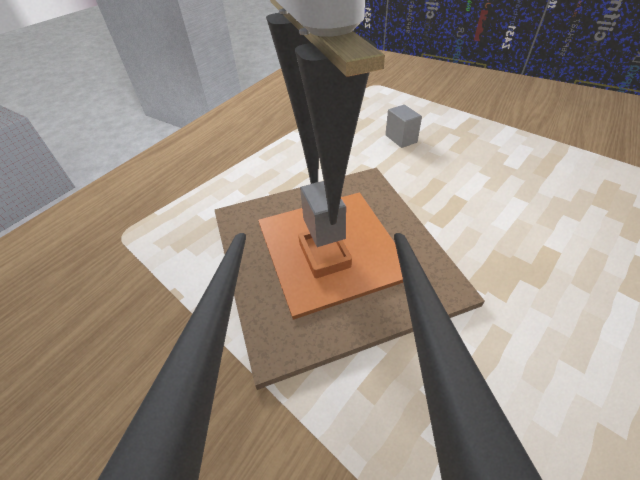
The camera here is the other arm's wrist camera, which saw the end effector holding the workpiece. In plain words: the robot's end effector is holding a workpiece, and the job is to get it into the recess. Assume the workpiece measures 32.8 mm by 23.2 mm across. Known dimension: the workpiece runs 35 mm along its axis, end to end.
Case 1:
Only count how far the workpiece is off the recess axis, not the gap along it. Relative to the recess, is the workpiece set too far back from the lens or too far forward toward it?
Too far back from the lens, 6 mm.
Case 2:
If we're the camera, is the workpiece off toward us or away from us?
away from us
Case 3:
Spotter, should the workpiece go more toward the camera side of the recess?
Yes
